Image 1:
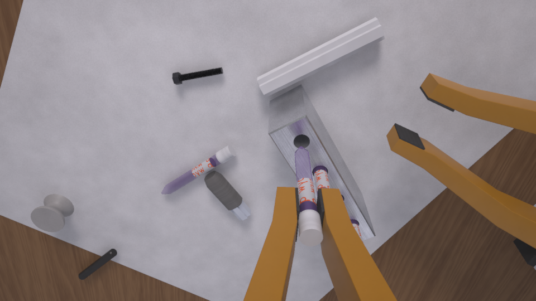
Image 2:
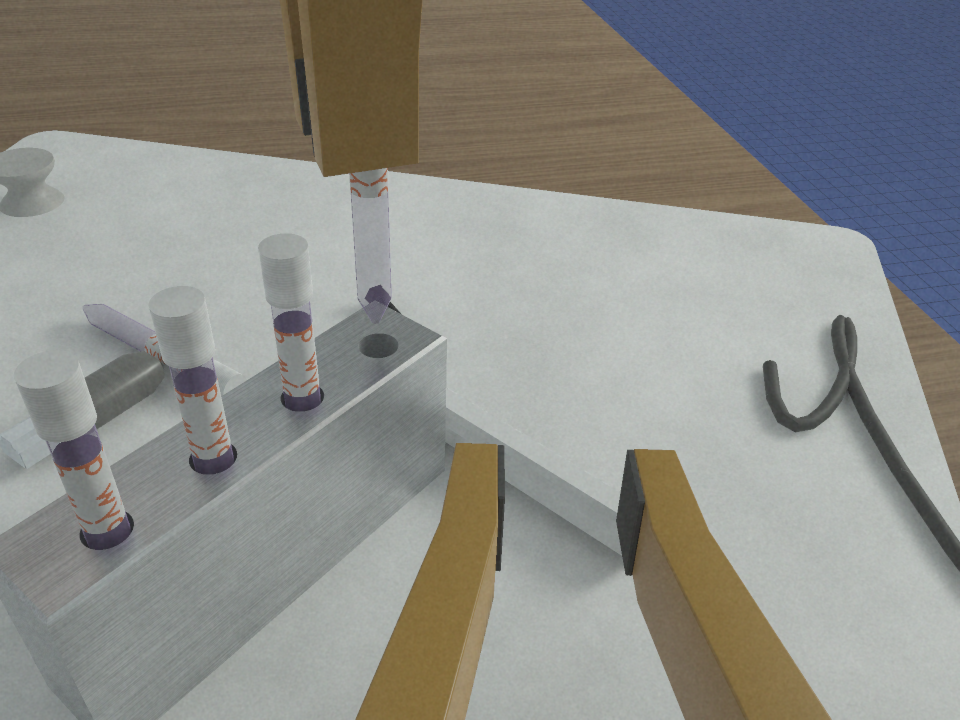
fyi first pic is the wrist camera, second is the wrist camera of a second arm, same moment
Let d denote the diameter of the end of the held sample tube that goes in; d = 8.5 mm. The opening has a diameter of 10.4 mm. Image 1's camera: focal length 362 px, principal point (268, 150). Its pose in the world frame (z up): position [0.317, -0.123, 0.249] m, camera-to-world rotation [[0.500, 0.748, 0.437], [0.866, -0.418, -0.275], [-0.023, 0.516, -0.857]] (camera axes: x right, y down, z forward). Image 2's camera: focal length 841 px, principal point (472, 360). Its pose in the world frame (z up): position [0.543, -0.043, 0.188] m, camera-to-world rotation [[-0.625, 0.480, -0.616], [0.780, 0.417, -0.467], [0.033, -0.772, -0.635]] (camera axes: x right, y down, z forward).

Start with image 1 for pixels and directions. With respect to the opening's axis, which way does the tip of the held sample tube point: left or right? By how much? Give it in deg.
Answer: left, 0.1°
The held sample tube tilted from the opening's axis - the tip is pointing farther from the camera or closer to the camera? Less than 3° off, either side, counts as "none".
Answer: none
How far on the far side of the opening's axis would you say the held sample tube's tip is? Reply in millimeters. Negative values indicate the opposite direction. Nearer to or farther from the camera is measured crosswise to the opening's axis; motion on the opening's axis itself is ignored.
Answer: 0
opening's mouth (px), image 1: (301, 141)
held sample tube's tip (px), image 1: (301, 147)
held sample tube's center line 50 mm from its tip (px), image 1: (306, 199)
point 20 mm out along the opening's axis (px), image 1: (303, 158)
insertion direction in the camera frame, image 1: [0.02, -0.52, 0.86]
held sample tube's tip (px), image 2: (375, 321)
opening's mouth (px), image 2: (378, 345)
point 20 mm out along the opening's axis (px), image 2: (375, 281)
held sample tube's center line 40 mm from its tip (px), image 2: (368, 178)
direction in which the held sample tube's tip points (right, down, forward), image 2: [-0.03, 0.77, 0.64]
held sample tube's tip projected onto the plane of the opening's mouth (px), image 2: (376, 343)
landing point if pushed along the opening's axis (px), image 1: (300, 141)
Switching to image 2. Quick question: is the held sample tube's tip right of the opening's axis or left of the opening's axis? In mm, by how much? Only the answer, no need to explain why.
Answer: 0 mm
